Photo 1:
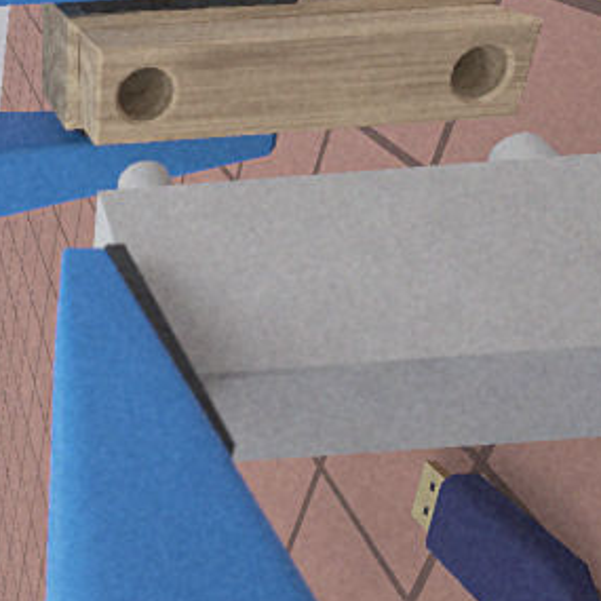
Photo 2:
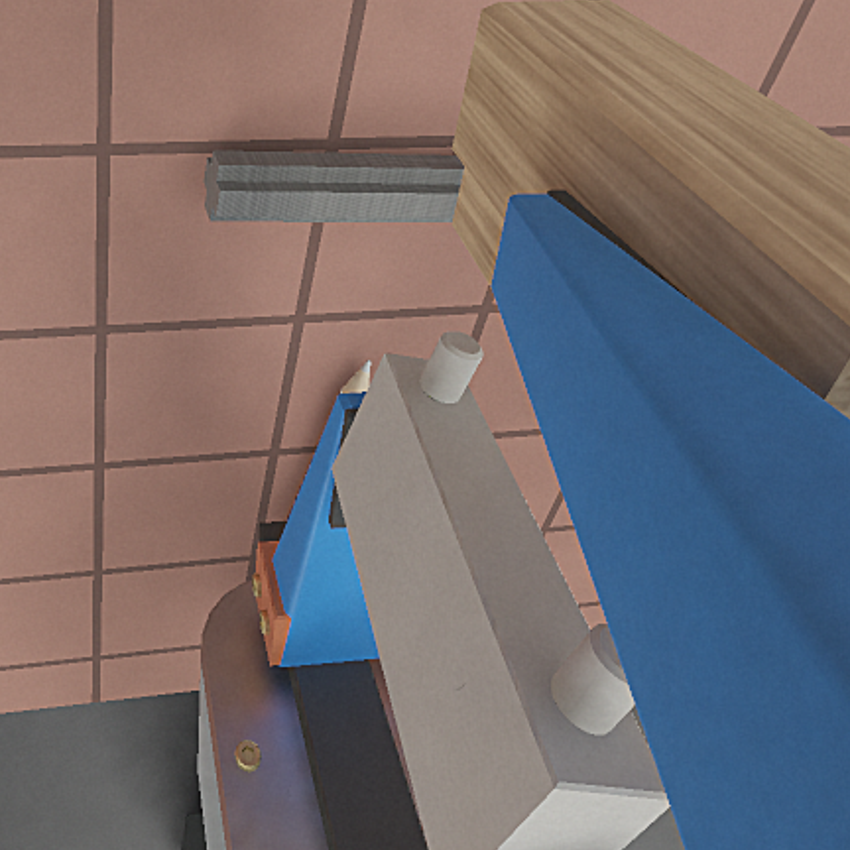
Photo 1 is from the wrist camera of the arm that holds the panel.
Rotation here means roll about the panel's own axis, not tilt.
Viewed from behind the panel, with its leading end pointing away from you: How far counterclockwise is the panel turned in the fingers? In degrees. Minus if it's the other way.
+4
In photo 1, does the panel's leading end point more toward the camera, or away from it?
Away
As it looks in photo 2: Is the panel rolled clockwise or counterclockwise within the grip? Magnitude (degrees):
4° clockwise
